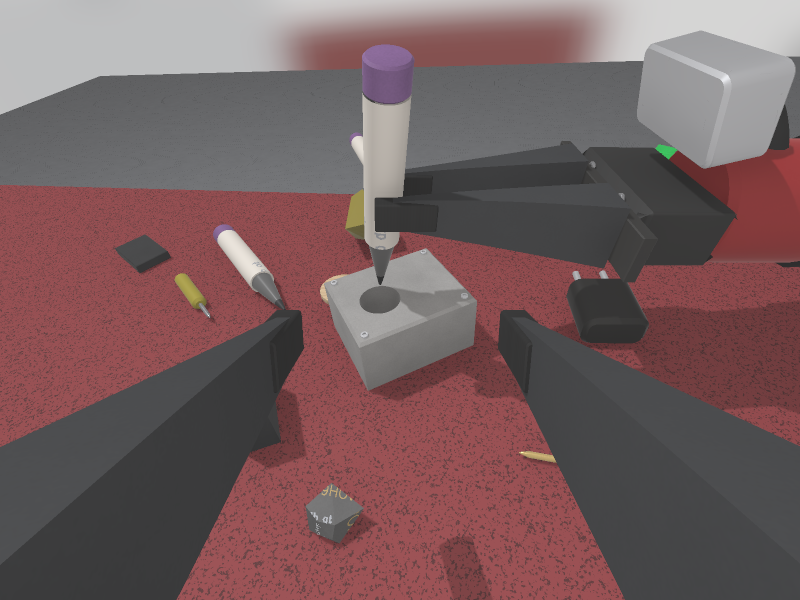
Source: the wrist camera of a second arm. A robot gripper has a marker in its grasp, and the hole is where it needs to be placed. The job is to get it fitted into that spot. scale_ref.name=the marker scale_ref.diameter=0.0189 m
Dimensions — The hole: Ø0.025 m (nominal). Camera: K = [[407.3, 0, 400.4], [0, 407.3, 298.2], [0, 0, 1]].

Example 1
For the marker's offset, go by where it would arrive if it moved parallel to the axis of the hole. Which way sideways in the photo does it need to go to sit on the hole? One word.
left
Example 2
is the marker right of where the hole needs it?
yes
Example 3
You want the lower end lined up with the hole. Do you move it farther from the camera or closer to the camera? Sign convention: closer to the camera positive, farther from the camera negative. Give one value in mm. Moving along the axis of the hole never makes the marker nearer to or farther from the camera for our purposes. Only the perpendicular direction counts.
12.3
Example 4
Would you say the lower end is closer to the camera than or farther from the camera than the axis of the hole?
Farther
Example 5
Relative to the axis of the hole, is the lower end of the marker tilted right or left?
Left
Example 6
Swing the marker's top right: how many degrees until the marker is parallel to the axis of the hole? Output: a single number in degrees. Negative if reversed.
-6
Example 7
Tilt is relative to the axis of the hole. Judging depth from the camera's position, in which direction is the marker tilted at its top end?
Toward the camera's position
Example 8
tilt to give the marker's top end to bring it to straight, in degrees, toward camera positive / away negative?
-13°
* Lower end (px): [380, 283]
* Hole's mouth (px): [379, 299]
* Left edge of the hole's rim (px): [359, 302]
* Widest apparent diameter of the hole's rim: 41 px
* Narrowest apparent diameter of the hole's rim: 27 px
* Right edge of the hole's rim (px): [400, 296]
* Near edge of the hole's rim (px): [381, 313]
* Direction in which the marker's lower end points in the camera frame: [-0.06, 0.58, 0.81]
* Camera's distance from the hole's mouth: 24.8 cm
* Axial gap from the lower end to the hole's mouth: 2.1 mm
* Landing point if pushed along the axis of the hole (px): [380, 286]
